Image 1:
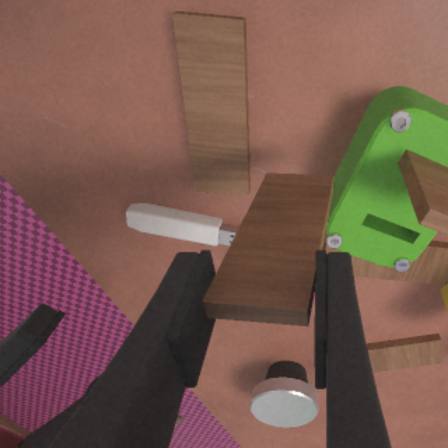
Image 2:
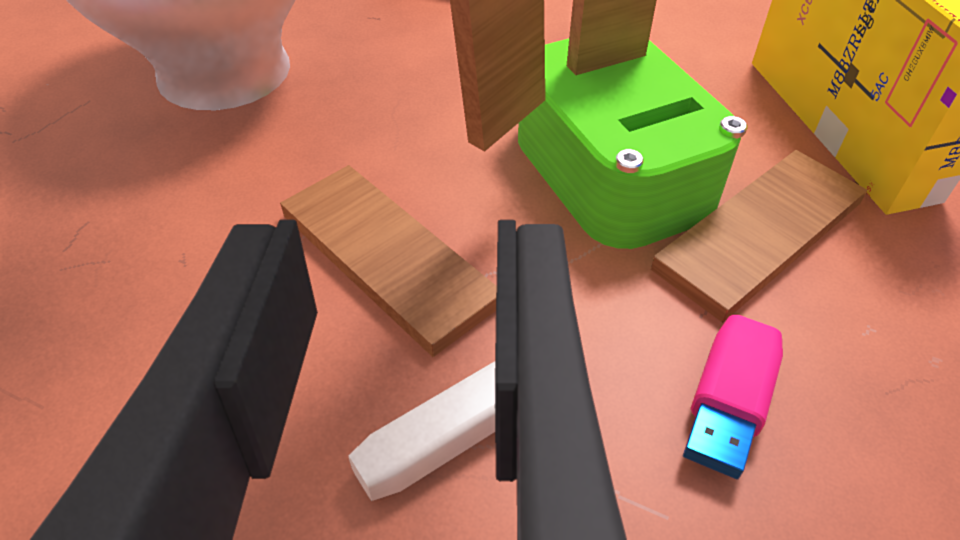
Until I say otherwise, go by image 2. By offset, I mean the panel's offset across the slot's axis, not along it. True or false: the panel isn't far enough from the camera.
True

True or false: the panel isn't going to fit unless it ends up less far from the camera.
False

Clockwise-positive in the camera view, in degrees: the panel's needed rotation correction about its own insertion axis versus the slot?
23.3°

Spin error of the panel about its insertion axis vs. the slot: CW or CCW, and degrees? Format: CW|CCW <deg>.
CCW 23.3

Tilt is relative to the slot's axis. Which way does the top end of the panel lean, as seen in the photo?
Left

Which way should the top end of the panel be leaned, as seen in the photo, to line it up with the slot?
Right

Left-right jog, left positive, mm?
-38.5 mm

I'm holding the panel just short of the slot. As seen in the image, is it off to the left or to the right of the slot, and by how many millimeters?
To the left, 38.5 mm

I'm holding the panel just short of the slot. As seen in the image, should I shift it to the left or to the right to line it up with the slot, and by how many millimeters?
To the right, 38.5 mm

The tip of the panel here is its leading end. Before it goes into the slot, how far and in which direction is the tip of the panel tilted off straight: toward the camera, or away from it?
4.6° away from the camera
